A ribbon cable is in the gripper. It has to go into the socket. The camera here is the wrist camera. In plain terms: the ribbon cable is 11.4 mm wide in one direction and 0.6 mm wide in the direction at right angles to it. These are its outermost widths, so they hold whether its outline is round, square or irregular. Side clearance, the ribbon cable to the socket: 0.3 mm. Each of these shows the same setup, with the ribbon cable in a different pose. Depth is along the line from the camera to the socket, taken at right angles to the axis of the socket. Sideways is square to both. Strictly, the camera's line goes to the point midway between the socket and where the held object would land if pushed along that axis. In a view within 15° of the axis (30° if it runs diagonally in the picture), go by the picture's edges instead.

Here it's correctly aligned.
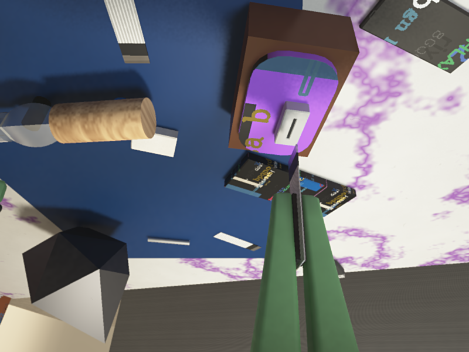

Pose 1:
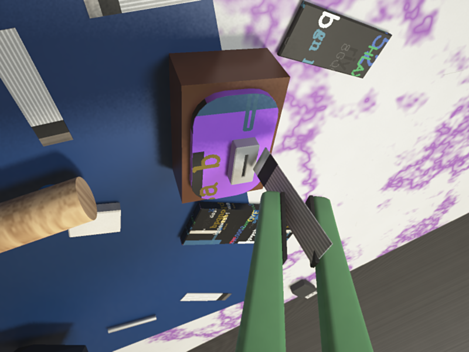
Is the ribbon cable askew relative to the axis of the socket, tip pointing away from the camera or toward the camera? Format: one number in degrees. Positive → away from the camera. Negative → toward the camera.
-2
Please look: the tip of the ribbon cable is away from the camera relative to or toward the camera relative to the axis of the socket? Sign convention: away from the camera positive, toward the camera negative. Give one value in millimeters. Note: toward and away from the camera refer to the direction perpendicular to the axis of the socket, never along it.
-2
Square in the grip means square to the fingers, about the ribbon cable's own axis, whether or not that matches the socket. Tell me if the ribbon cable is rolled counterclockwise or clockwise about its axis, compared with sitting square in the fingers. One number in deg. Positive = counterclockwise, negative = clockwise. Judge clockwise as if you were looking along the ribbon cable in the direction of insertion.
-16
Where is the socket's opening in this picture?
(245, 166)
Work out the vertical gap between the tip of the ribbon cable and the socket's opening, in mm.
1 mm

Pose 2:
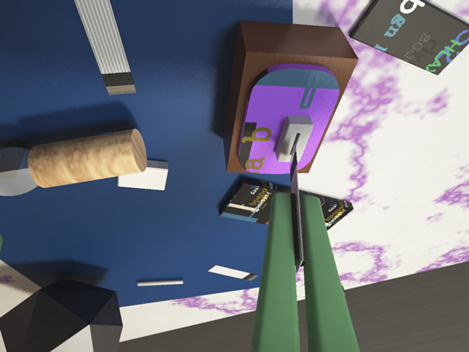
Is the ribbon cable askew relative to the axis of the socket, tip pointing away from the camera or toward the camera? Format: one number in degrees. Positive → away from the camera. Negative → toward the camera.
-2
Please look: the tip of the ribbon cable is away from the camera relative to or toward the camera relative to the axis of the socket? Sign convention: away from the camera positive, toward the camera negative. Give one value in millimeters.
0
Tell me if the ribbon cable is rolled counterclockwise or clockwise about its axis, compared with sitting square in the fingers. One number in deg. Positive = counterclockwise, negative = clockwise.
6
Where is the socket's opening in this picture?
(294, 144)
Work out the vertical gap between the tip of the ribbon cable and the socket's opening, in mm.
4 mm

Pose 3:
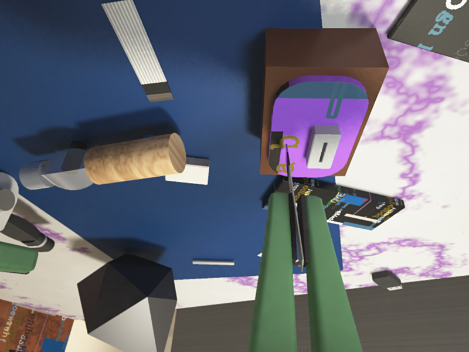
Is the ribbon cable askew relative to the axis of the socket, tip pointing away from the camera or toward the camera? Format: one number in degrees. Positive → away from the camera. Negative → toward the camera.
-1
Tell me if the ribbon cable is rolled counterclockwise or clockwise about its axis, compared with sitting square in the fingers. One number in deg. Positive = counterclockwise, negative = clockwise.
15
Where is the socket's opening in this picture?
(322, 153)
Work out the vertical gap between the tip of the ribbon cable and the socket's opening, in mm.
0 mm
